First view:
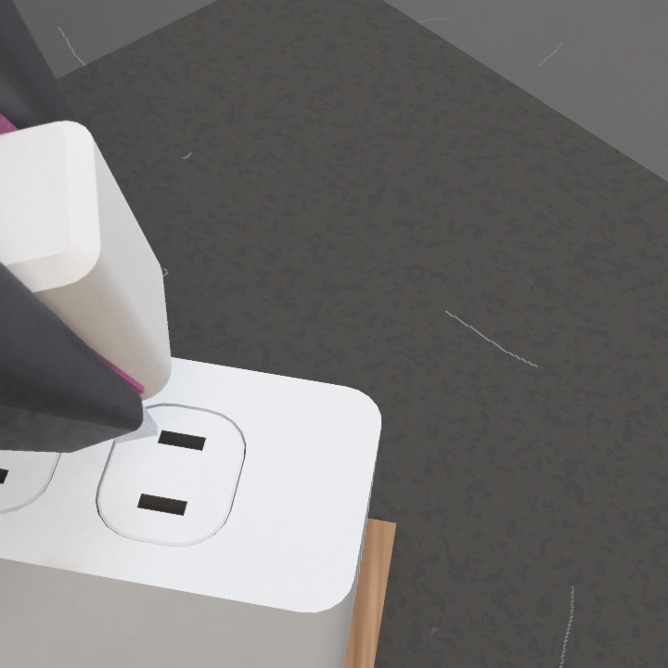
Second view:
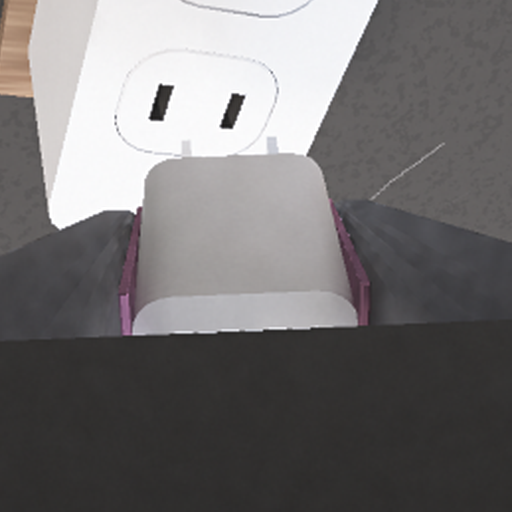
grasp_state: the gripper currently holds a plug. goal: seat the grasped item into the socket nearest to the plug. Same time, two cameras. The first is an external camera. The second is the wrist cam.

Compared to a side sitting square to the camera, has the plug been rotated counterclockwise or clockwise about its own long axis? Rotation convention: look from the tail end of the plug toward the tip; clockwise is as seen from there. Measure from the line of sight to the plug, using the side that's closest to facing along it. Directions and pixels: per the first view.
Clockwise

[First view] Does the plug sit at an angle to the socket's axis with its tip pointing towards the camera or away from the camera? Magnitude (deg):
10° away

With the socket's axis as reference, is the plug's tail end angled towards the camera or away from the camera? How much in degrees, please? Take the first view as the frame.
10° towards

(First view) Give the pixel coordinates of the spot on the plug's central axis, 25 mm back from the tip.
(79, 317)

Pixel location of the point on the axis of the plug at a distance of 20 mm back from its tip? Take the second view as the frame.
(234, 225)

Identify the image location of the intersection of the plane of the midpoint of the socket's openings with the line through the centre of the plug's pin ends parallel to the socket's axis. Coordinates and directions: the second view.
(205, 82)

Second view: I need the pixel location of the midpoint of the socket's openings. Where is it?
(197, 107)

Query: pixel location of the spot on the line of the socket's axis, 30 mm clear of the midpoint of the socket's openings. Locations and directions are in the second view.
(236, 234)

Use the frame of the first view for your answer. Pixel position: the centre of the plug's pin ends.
(134, 397)

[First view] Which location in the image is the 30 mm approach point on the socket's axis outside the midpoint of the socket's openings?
(164, 352)

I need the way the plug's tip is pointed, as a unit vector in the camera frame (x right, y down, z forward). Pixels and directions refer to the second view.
[-0.03, -0.56, 0.83]

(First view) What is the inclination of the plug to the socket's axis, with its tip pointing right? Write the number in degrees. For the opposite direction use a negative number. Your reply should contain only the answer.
14

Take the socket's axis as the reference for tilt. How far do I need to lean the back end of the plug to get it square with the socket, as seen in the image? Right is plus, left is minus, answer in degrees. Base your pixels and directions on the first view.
14°

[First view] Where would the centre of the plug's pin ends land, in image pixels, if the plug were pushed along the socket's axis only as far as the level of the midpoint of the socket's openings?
(141, 467)

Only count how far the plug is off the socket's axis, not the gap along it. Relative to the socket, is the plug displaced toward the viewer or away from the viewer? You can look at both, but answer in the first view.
Away from the viewer

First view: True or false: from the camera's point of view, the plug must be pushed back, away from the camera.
False

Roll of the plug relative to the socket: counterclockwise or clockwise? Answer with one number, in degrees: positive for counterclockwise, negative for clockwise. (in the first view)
18

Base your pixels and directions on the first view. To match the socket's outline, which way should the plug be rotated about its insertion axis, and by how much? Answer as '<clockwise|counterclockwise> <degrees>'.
clockwise 18

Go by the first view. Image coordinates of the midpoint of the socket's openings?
(172, 471)

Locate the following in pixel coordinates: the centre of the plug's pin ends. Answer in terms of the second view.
(229, 155)

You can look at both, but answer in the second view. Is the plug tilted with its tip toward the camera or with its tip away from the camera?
It's tilted 16° with its tip away from the camera.
